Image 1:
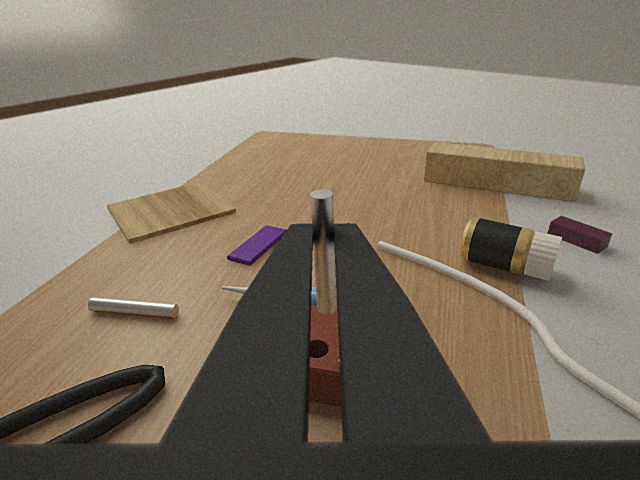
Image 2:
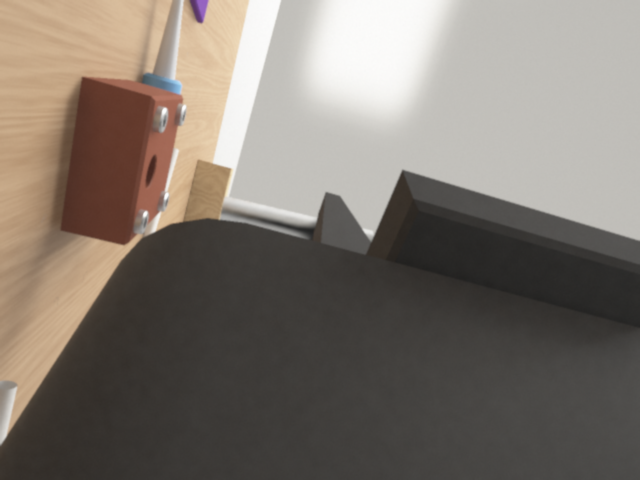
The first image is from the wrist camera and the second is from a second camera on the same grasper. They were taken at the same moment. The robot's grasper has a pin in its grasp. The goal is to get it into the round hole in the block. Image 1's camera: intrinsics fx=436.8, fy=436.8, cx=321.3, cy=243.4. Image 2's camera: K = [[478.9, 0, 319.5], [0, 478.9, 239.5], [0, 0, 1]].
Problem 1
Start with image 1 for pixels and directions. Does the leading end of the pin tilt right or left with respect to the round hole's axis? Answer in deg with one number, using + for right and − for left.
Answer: 1

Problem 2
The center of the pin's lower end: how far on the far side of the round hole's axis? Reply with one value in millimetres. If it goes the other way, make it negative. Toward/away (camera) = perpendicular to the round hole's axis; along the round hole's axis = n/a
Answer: -2

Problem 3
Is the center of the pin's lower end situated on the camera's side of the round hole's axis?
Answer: yes

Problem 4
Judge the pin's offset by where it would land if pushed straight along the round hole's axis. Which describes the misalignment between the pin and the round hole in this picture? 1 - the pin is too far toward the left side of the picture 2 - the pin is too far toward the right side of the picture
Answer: 2

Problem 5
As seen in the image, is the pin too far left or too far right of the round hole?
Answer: Too far right
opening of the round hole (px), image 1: [316, 348]
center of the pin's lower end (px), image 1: [327, 307]
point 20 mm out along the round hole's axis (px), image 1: [314, 306]
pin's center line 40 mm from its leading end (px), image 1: [321, 202]
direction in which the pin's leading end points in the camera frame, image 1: [0.05, 0.87, 0.50]
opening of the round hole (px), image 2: [151, 172]
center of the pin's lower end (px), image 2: [222, 208]
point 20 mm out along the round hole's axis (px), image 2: [224, 191]
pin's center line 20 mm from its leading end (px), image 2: [292, 224]
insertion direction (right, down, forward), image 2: [-0.96, -0.24, -0.15]
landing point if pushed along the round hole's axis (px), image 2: [147, 189]
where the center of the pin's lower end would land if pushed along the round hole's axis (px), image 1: [328, 351]

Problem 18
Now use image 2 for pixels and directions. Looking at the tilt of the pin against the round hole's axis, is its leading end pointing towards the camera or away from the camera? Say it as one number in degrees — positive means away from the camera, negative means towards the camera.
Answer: 0
